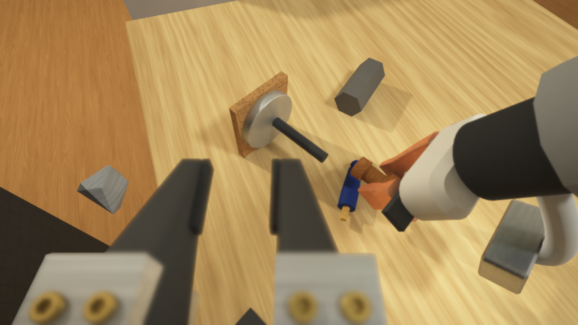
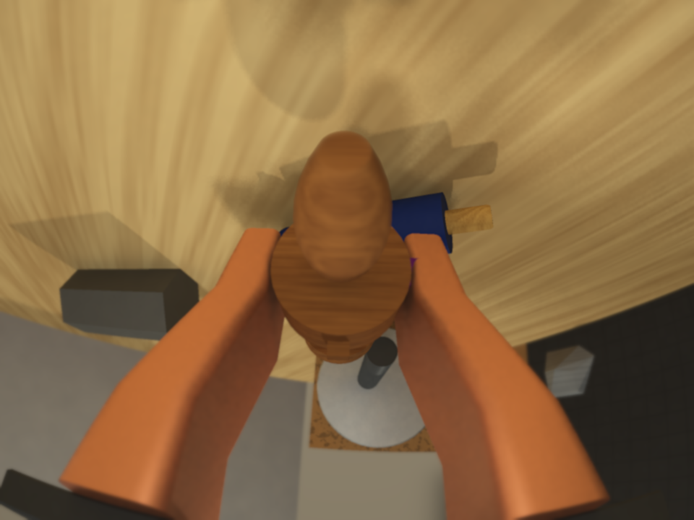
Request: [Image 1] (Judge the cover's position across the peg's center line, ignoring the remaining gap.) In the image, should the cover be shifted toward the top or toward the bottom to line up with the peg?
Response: Toward the bottom
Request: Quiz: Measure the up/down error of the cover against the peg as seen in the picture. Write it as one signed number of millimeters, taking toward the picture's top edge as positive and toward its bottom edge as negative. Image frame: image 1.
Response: +12 mm
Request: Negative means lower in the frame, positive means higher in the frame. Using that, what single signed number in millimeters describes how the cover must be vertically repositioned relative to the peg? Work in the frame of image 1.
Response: -12 mm
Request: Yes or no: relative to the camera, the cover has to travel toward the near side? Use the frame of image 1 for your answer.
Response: Yes
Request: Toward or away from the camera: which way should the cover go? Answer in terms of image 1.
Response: Toward the camera
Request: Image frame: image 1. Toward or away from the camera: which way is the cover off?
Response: Away from the camera
